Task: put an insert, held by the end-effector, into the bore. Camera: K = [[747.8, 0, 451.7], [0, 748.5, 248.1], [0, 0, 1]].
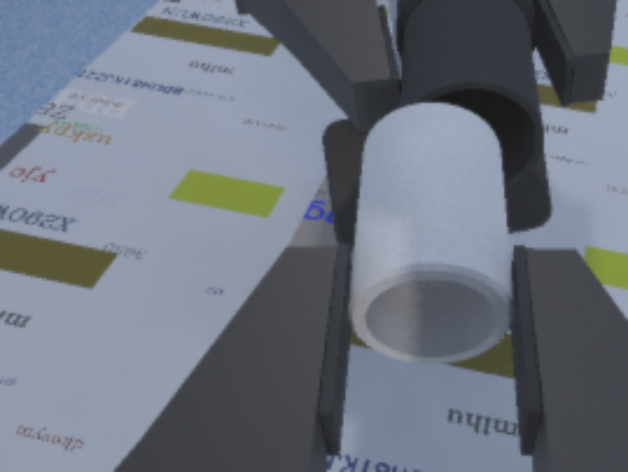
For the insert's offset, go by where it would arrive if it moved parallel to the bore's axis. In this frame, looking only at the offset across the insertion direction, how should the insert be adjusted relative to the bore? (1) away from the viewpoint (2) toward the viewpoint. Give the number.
1
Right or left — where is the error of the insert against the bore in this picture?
Left
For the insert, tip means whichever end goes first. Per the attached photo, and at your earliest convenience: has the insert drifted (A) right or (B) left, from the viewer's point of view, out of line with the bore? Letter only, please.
B
